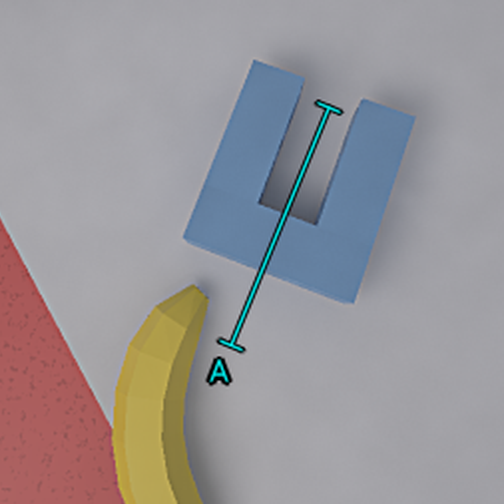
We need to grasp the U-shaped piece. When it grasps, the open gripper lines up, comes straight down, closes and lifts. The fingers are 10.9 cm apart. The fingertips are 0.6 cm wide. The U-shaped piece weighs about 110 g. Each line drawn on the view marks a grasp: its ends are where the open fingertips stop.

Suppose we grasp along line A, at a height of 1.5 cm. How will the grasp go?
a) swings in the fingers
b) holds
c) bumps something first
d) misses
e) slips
b
